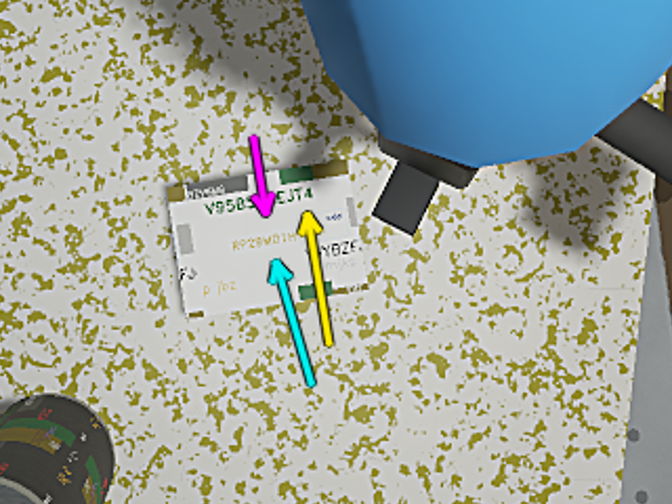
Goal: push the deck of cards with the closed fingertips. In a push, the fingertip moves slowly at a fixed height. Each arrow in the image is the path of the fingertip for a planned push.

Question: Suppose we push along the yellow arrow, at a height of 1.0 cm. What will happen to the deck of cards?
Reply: It slides, and turns counterclockwise by about 40° (seen from above).
